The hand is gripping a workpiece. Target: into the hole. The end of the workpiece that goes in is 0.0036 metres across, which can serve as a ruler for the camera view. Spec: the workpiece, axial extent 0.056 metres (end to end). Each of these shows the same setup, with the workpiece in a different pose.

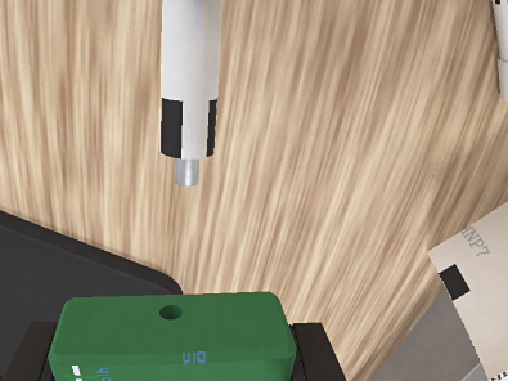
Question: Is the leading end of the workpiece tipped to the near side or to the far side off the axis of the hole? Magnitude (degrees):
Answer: Far side, 1°

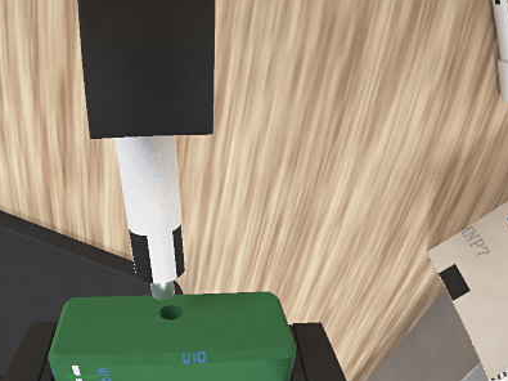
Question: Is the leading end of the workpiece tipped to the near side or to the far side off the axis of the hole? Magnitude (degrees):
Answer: Far side, 1°
